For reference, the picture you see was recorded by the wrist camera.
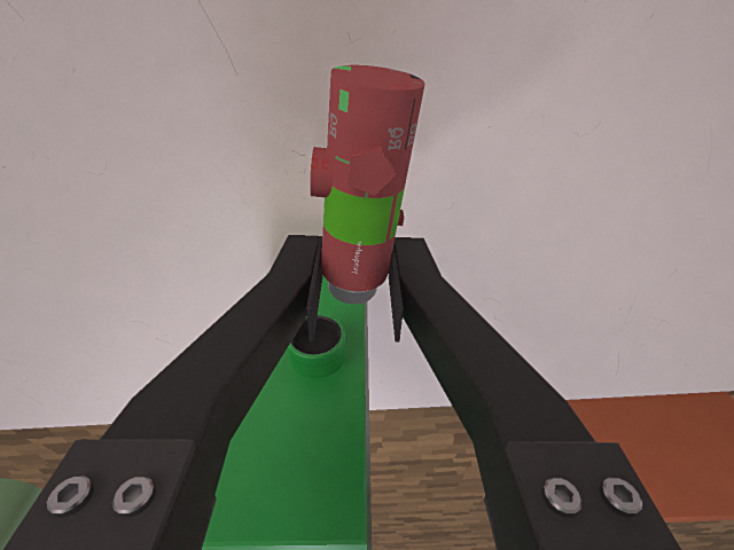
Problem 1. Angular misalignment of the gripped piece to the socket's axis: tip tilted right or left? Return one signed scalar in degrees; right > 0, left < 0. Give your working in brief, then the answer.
Tip at (352, 288)
50 mm back along its center line: (372, 126)
If it were straight, that would be at (349, 125)
The difference has a component of 22.9 px right
At about 4.34 px/mm, that's 22.9 / 4.34 = 5.3 mm
Its rear end leans asin(5.3 / 50) = 6° that way, so its tip points left
=> -6
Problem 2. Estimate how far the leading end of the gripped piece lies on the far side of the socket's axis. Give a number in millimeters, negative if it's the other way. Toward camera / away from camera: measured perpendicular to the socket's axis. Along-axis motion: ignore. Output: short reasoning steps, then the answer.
Tip at (352, 288), socket at (315, 334)
Gap along the axis ≈ 26.4 mm
Pushed straight in, it lands at (353, 343)
Its miss has a component of 12.3 px towards the camera
Scale that way ≈ 2.11 px/mm
Offset = 12.3 / 2.11 = 5.8 mm
=> -5.8
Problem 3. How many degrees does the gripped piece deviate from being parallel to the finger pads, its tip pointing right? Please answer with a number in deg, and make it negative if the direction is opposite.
-5
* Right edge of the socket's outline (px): (339, 332)
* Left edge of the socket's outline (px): (291, 336)
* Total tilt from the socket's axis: 6 degrees
